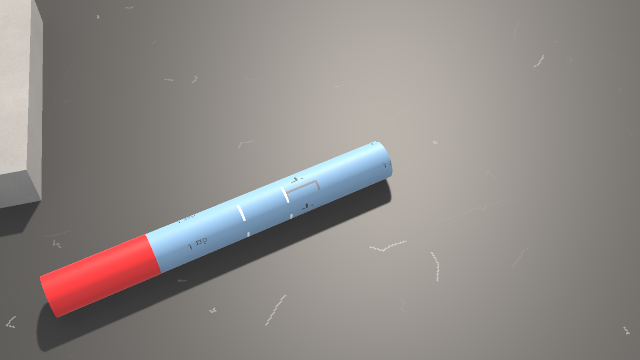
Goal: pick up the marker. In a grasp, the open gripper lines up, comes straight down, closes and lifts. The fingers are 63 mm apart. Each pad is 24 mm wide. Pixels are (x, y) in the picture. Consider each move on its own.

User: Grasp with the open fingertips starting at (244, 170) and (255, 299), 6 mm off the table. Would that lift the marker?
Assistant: Yes.

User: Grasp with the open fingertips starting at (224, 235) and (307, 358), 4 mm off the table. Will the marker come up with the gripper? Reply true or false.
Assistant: false

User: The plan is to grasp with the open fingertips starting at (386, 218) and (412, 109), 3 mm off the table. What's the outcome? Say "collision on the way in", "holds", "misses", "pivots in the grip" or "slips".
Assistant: slips

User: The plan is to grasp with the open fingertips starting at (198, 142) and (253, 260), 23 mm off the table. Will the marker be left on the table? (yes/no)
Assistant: yes

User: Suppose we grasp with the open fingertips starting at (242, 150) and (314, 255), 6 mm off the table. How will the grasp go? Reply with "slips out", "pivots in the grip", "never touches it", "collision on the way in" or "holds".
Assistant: holds

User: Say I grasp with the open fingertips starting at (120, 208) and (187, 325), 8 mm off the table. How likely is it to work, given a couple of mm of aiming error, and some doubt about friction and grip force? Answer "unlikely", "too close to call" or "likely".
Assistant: likely

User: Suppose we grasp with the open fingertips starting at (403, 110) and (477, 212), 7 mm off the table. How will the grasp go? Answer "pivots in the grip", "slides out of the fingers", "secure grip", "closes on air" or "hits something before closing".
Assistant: closes on air

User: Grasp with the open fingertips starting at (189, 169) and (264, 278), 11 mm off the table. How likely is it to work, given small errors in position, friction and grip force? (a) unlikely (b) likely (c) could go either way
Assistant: c
